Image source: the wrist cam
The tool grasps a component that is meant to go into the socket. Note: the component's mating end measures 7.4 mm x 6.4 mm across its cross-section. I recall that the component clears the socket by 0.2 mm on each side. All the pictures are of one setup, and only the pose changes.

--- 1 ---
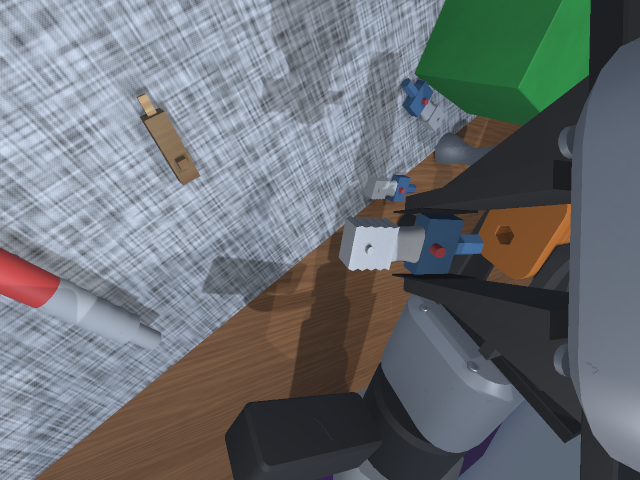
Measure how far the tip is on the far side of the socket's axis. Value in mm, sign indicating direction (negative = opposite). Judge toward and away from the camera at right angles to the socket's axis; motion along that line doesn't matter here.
-2
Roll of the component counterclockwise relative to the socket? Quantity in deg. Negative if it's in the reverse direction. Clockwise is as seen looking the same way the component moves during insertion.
12
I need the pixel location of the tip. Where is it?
(476, 244)
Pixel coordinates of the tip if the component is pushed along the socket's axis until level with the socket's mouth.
(509, 238)
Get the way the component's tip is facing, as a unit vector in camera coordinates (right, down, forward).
[0.94, 0.01, 0.35]

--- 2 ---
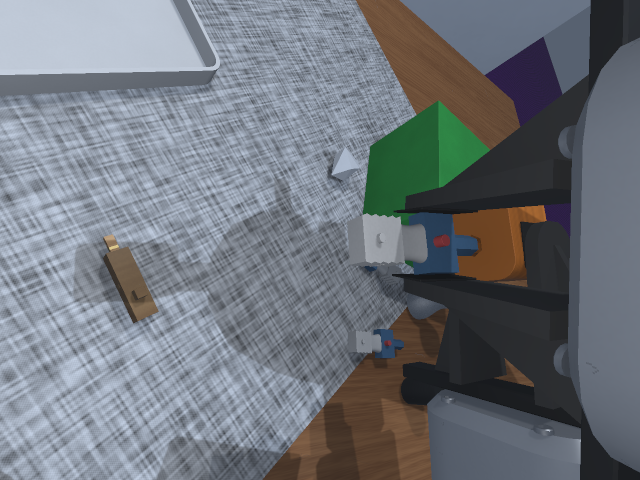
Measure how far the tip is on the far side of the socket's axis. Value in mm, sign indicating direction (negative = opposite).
0
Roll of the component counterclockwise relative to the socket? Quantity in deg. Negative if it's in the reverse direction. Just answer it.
0
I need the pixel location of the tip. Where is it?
(470, 245)
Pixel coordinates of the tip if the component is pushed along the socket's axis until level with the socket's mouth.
(472, 245)
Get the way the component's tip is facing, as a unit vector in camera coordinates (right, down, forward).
[0.87, 0.04, 0.48]

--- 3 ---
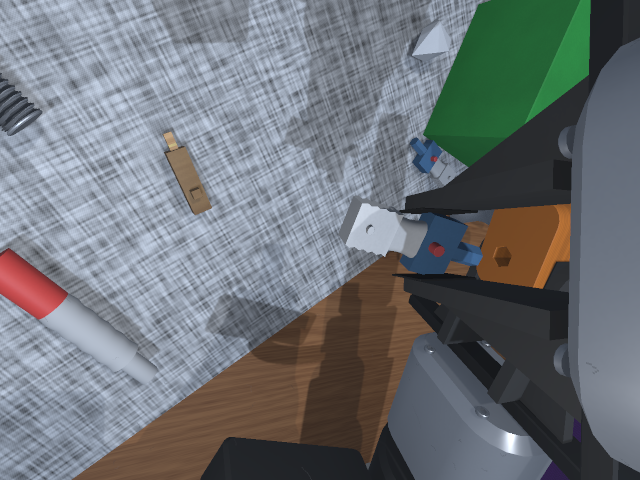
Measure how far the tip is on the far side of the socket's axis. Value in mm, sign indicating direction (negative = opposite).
0
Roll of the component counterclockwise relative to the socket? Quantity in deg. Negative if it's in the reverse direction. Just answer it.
0
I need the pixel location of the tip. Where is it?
(474, 256)
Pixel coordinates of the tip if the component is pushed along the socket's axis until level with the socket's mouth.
(502, 256)
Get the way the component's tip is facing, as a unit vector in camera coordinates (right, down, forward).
[0.91, 0.24, 0.34]

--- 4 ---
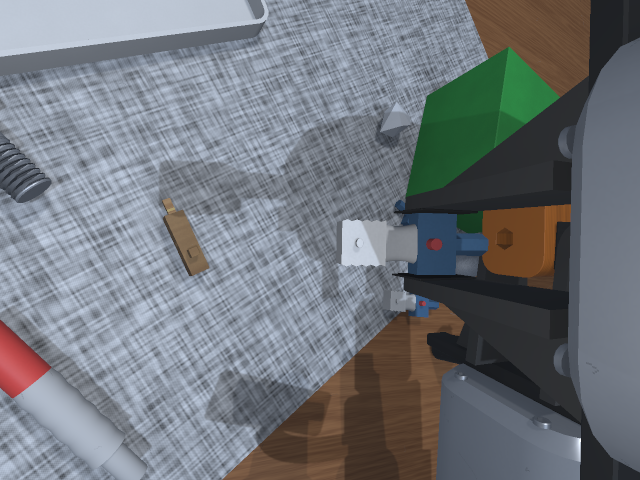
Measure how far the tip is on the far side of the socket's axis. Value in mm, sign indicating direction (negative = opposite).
-2
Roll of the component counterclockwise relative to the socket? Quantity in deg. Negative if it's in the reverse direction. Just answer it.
0
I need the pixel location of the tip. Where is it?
(482, 244)
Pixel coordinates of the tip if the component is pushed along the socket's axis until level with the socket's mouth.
(508, 245)
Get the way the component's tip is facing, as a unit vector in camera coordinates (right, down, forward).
[0.99, 0.02, 0.16]

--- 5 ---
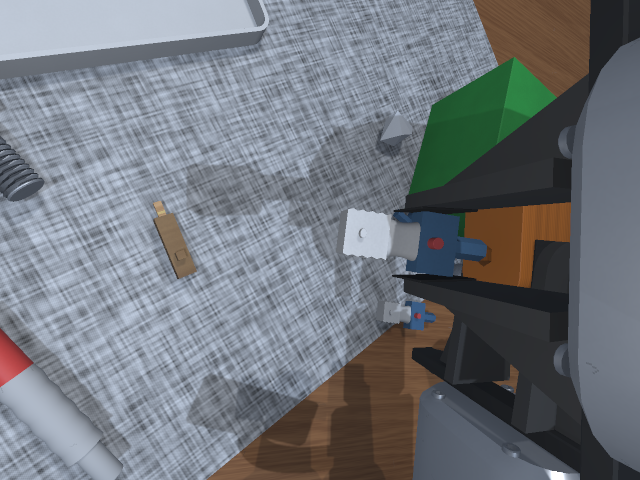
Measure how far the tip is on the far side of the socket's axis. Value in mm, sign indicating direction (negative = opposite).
0
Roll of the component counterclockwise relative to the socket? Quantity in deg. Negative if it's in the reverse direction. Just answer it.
0
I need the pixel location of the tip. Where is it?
(480, 250)
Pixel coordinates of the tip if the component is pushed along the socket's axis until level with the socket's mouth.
(484, 251)
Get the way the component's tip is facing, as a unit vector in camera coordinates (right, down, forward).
[0.97, 0.13, 0.22]

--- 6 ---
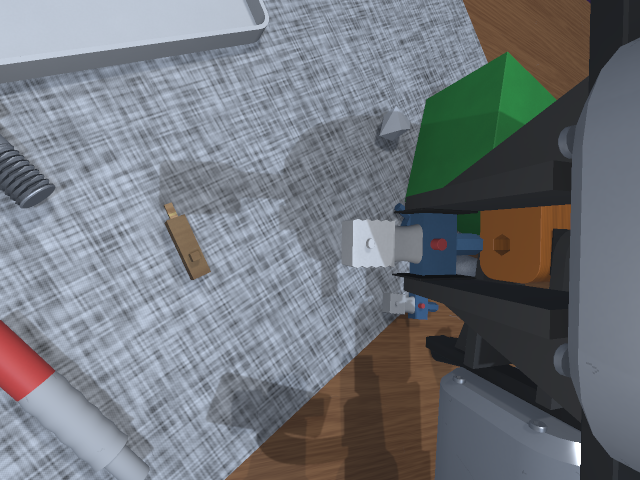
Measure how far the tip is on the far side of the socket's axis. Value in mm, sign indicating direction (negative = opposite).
0
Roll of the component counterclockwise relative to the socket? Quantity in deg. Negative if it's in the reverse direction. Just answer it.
0
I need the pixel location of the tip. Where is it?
(476, 244)
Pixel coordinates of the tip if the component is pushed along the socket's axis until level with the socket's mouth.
(501, 244)
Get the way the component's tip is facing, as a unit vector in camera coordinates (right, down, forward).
[0.94, 0.01, 0.35]

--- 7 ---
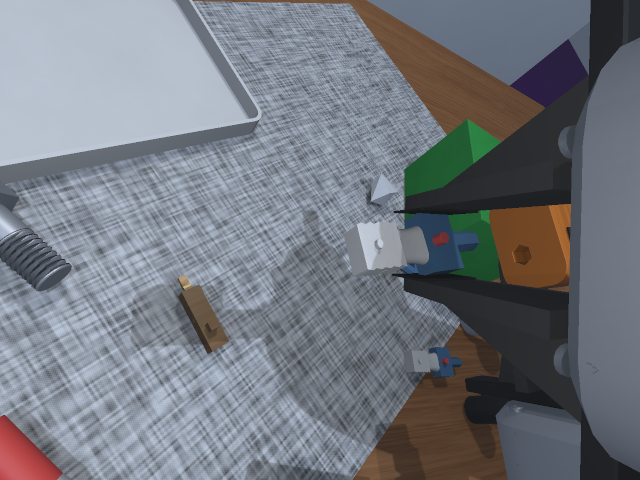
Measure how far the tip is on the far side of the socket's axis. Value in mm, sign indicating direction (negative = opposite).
2
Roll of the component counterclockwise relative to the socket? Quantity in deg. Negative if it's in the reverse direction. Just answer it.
2
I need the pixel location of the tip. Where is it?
(470, 240)
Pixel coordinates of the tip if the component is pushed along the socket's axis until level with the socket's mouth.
(514, 240)
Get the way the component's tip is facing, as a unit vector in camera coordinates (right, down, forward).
[0.88, -0.06, 0.47]
